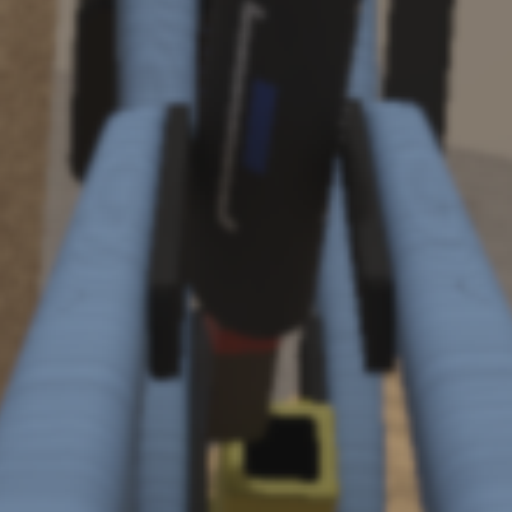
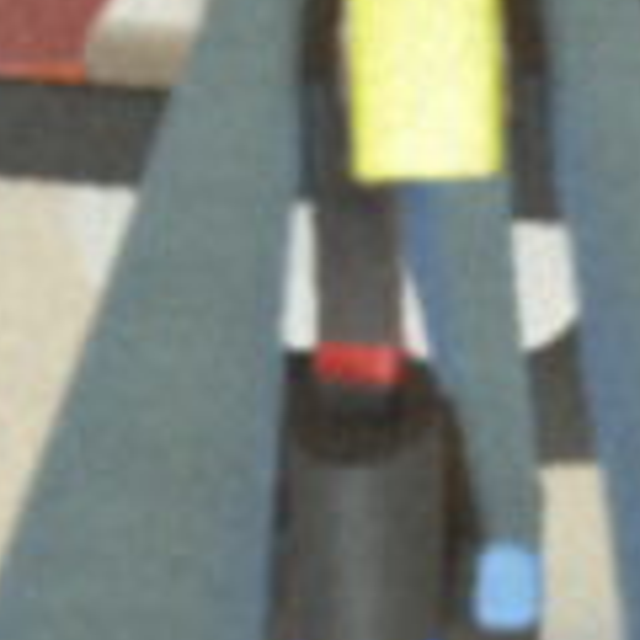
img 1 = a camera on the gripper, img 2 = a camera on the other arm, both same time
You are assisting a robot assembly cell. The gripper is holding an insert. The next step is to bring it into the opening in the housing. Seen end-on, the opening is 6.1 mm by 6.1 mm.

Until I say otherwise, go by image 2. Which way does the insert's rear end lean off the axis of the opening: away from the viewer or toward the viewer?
toward
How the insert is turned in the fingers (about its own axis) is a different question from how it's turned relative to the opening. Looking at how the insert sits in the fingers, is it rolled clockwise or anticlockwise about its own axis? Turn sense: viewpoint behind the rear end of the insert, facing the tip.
anticlockwise
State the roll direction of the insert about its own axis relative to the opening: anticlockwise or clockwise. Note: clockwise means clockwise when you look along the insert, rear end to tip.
anticlockwise
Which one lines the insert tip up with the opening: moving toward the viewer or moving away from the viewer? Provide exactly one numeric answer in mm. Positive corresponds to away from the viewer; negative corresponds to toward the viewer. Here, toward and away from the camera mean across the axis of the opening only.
-0.6
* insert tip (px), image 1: (227, 425)
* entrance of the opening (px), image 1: (281, 446)
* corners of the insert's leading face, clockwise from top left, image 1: (200, 409), (244, 405), (255, 441), (209, 445)
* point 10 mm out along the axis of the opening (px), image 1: (295, 369)
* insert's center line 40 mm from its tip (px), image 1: (283, 22)
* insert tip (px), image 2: (355, 177)
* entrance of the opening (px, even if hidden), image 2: (425, 138)
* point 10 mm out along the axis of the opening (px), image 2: (429, 267)
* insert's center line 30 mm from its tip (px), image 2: (370, 584)
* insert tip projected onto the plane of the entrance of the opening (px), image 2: (353, 135)
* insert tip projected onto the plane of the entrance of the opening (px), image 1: (223, 449)
